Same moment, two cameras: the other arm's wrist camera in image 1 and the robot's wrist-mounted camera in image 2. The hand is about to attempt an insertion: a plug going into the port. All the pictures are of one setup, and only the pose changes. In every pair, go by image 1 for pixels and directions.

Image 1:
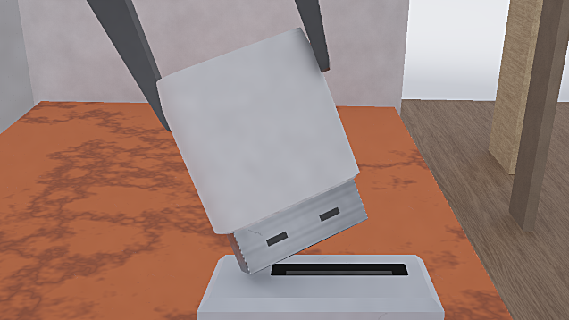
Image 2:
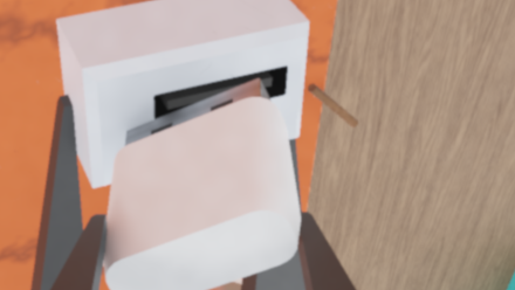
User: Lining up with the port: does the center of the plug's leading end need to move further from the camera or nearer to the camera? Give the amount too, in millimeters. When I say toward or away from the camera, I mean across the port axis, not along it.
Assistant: 0 mm
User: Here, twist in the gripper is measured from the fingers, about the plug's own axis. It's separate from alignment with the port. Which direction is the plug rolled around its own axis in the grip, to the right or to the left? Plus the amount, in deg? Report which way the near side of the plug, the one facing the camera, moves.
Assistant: right, 24.3°
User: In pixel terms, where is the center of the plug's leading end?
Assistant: (305, 245)
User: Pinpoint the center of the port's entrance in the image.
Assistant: (339, 269)
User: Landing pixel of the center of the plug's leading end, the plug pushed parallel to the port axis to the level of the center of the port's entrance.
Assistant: (305, 269)
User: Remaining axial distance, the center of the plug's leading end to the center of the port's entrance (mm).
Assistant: 6 mm

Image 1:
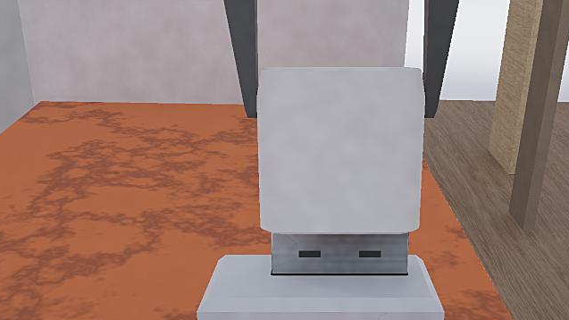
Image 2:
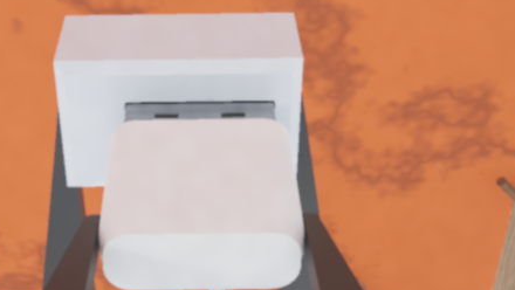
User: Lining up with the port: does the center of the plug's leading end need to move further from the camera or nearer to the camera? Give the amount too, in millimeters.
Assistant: 0 mm
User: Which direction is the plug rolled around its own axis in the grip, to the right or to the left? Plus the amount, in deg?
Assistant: 0.0°
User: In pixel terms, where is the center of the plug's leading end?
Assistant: (339, 268)
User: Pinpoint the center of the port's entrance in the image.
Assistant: (339, 269)
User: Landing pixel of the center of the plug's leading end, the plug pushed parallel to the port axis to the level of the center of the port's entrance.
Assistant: (339, 269)
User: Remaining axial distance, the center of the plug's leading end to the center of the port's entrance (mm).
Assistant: 0 mm

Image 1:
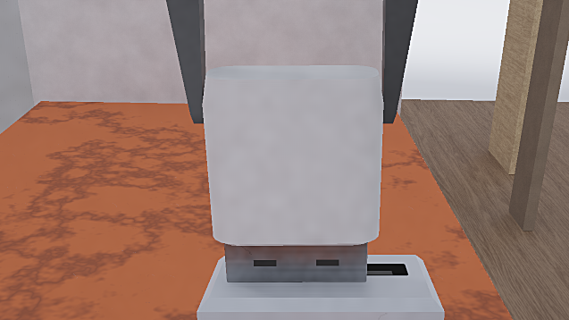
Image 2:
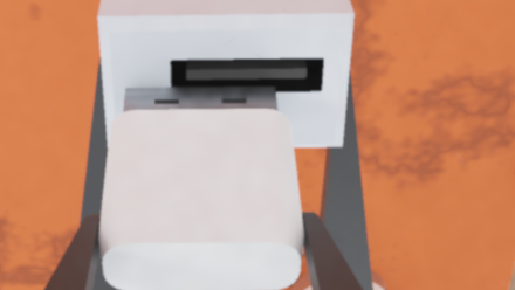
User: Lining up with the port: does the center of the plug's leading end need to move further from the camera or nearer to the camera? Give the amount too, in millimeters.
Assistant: further, 5 mm
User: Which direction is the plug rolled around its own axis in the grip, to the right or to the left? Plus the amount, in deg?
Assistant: 0.0°
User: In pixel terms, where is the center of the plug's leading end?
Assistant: (297, 274)
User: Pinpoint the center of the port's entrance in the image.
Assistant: (339, 269)
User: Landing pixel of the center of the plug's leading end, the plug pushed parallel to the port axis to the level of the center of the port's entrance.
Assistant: (297, 277)
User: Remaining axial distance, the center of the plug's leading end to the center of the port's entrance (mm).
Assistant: 1 mm

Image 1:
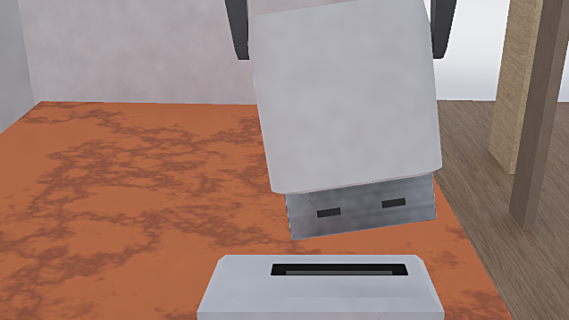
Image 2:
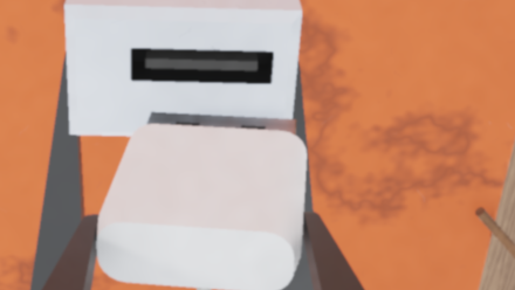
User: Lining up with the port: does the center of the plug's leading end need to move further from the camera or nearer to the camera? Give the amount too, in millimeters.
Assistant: further, 9 mm
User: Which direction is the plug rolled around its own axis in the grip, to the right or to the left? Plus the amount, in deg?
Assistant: left, 0.1°
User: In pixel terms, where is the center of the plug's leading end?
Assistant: (362, 225)
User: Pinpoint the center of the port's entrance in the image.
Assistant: (339, 269)
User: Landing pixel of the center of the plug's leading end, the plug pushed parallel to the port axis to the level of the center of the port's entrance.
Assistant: (361, 282)
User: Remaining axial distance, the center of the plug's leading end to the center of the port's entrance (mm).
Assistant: 13 mm

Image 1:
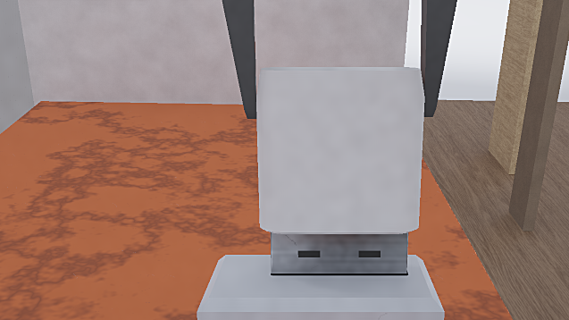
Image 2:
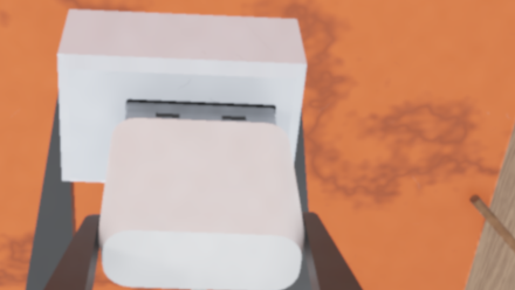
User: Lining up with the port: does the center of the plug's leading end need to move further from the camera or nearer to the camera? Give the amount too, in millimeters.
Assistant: 0 mm
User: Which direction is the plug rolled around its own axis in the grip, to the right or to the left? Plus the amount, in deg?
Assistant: left, 3.6°
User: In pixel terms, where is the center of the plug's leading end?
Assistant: (338, 269)
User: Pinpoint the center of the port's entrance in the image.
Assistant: (339, 269)
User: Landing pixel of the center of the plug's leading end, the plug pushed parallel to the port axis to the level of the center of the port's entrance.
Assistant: (338, 269)
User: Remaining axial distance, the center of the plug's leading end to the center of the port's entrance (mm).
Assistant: 0 mm
